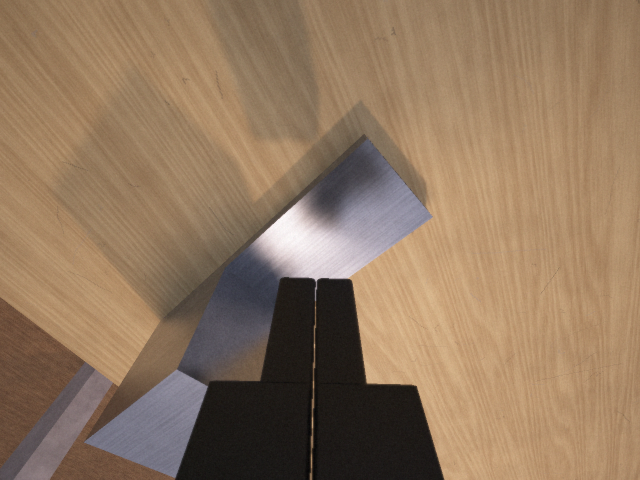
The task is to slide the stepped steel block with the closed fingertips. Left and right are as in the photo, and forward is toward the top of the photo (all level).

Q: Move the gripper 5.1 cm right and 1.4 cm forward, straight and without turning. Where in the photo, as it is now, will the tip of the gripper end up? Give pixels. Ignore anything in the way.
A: [462, 262]

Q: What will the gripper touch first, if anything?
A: Nothing
